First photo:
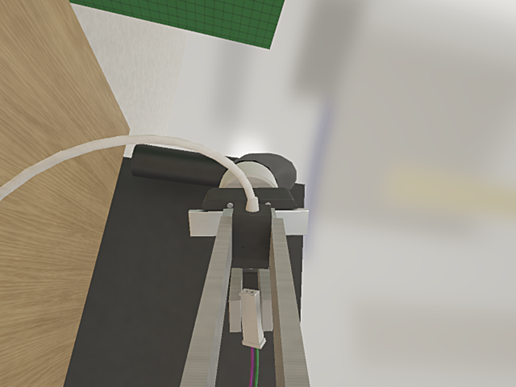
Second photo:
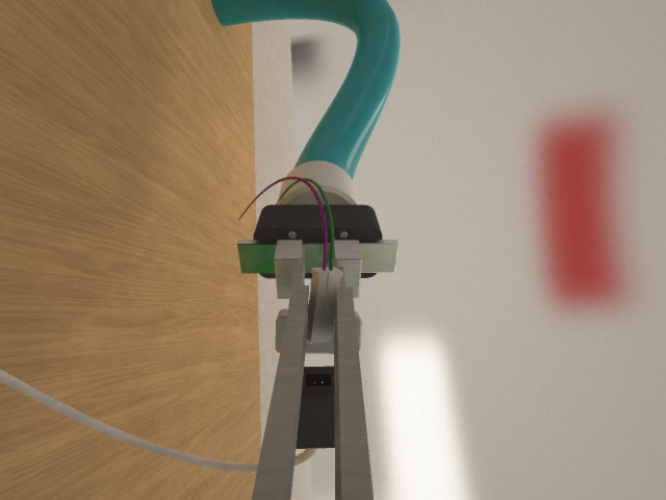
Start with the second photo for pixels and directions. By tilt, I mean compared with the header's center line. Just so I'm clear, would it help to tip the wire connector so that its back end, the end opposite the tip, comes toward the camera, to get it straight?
Yes

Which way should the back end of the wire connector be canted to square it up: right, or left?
It should be canted left.

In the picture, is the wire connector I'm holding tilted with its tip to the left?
Yes

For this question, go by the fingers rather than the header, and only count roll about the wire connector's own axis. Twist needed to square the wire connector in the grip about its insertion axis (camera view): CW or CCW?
CW

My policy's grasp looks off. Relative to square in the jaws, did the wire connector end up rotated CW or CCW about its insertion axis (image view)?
CCW

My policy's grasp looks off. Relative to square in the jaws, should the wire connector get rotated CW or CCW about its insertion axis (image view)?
CW

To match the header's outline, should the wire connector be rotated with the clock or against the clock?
with

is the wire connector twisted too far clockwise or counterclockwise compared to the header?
counterclockwise

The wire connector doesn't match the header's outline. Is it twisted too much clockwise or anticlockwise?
anticlockwise

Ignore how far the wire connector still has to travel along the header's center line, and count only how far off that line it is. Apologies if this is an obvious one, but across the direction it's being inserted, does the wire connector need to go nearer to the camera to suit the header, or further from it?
nearer

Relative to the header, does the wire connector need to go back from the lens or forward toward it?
Forward toward the lens, 8.7 mm.

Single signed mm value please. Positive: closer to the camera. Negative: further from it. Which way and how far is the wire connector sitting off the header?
-8.7
